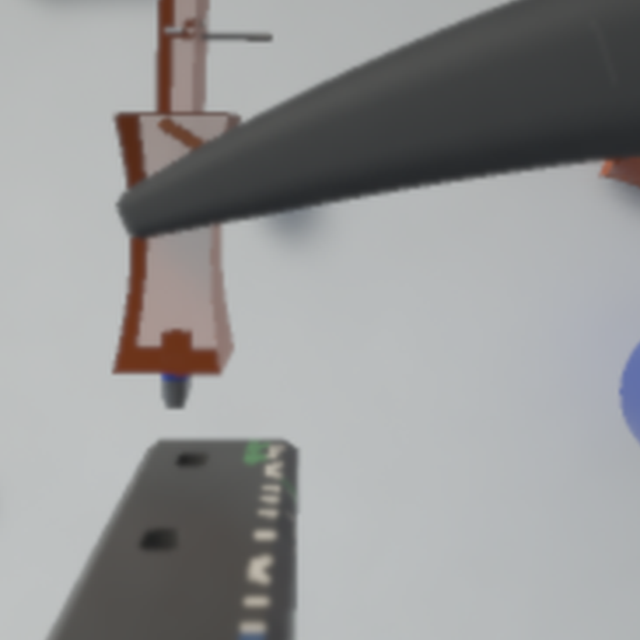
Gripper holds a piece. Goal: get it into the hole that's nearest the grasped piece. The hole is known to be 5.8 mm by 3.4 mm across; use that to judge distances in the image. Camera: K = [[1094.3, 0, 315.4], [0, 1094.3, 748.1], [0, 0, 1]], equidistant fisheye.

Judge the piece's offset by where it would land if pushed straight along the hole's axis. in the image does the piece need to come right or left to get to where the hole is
right
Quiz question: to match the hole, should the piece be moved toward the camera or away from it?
Toward it
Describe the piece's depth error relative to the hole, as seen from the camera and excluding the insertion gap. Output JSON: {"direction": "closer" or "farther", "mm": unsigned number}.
{"direction": "farther", "mm": 6.5}
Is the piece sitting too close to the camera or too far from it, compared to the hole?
Too far
